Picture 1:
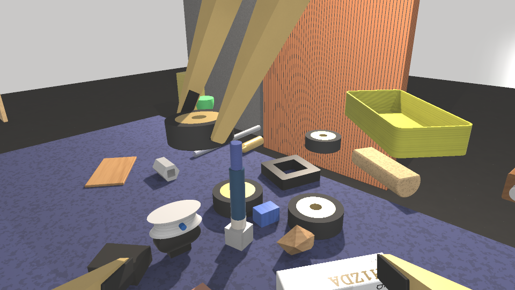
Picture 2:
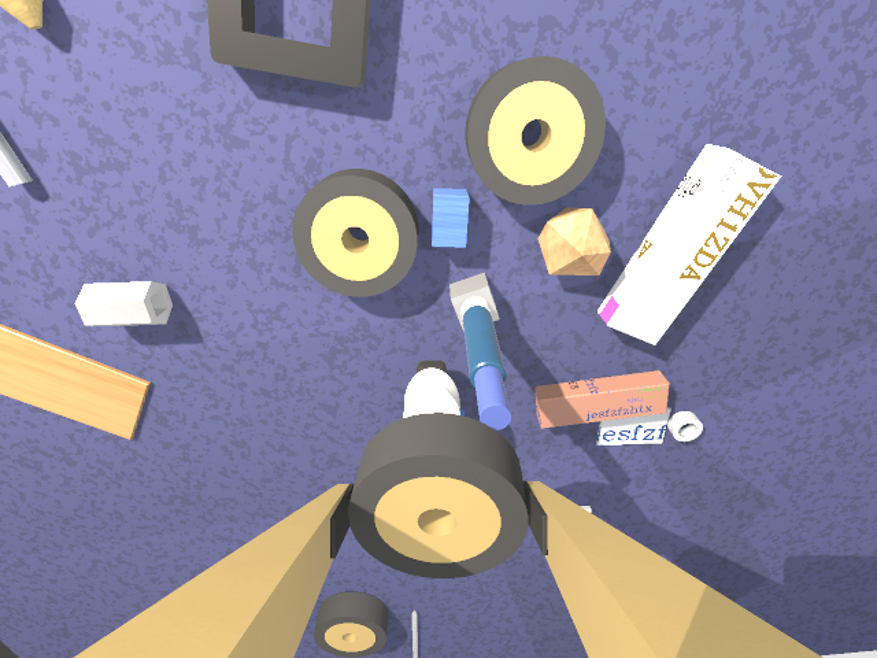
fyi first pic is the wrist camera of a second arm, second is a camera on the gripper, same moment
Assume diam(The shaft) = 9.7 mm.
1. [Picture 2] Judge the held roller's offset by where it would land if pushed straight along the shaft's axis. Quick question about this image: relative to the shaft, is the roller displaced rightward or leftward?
It's displaced leftward.

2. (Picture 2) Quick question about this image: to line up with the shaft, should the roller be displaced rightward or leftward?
It should be displaced rightward.

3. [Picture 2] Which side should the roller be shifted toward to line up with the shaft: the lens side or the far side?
the lens side

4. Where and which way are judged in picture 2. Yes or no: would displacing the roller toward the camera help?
Yes

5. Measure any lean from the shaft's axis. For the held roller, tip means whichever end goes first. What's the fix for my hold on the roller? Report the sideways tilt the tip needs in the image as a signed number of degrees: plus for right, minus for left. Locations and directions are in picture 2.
-3.4°

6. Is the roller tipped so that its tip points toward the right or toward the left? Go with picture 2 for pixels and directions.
Its tip points toward the right.

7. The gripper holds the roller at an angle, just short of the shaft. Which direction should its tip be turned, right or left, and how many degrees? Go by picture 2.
Left, 3.4 degrees
